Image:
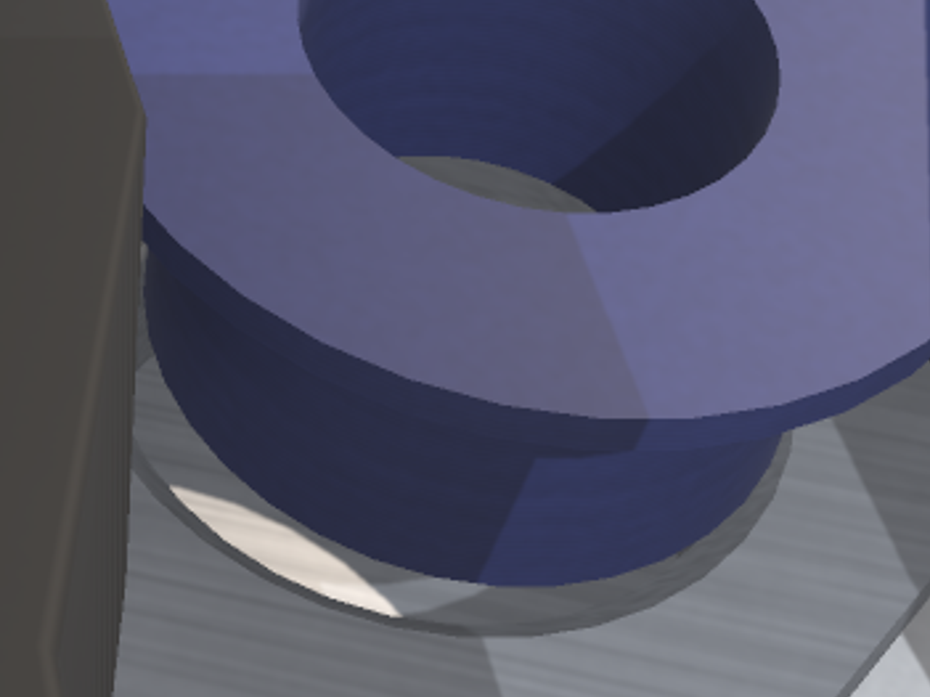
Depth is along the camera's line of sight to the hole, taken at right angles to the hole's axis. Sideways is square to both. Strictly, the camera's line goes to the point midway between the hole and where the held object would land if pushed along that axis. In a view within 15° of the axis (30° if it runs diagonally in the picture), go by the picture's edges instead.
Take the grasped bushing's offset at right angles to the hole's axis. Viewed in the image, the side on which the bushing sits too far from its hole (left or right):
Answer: Right
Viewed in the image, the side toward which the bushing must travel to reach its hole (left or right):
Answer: Left
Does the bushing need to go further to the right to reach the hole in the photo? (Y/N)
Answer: N
